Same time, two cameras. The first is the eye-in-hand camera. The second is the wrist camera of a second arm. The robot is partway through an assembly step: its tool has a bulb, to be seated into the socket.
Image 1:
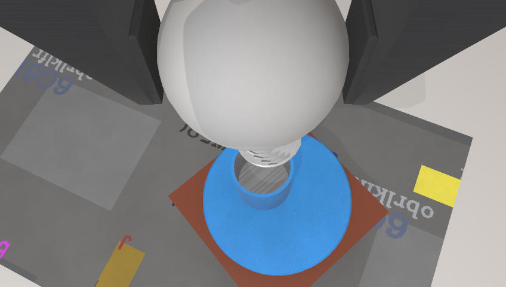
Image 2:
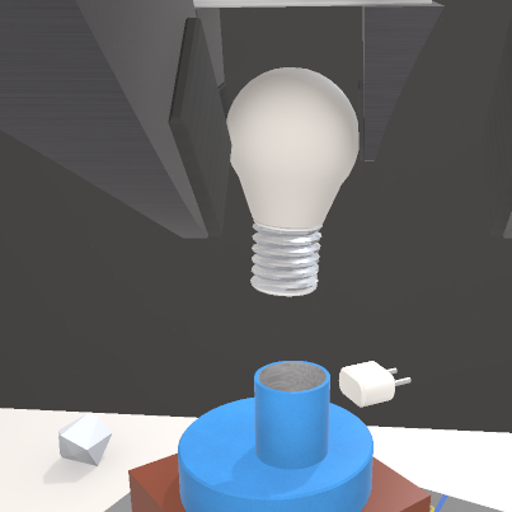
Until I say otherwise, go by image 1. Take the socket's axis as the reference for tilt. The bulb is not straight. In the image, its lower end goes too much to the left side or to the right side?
right
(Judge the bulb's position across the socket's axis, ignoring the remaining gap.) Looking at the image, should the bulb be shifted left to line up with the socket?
Yes
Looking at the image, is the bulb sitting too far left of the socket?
No
